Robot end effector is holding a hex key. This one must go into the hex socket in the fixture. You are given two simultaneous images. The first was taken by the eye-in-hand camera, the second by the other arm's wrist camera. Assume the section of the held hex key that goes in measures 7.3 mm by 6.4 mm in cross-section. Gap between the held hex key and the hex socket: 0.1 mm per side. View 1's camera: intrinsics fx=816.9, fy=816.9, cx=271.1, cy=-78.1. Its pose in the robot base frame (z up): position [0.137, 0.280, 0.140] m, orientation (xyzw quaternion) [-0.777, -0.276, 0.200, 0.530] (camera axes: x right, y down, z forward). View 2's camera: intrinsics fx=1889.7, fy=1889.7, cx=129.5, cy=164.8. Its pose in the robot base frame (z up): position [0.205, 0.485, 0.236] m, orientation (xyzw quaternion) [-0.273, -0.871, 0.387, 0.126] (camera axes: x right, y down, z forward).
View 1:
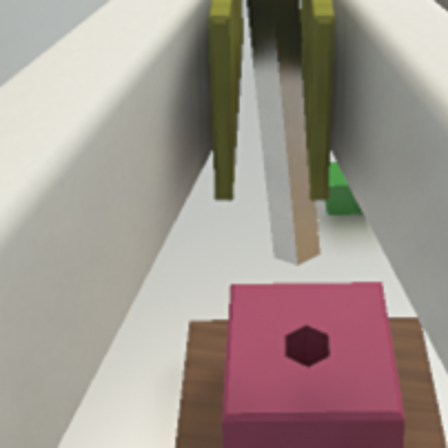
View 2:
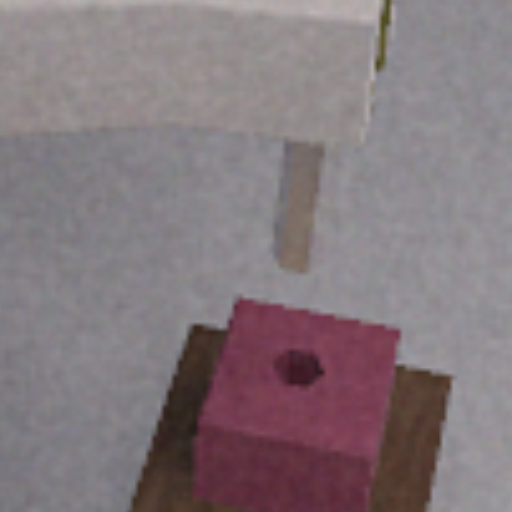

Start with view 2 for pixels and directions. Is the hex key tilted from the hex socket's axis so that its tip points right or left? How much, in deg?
2° left
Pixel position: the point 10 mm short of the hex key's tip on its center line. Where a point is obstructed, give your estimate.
(305,201)
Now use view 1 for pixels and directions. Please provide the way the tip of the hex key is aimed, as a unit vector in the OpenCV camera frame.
[0.09, 0.94, 0.34]
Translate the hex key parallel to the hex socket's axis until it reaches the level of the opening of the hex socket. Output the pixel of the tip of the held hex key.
(297,355)
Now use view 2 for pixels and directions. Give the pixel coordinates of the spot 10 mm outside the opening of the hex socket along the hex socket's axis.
(302,319)
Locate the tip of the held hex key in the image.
(297,259)
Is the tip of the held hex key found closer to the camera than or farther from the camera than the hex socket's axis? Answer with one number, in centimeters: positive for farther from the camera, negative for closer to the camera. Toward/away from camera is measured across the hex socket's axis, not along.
0.2
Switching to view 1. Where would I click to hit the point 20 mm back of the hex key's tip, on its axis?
(285,125)
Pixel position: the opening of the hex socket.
(307,345)
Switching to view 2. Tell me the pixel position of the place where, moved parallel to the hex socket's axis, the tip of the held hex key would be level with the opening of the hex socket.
(288,358)
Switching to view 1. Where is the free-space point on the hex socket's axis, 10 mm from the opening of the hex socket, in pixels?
(307,293)
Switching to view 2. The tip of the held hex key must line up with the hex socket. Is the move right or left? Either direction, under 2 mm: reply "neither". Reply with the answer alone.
neither
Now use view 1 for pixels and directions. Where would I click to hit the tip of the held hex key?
(297,248)
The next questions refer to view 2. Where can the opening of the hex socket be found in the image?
(297,368)
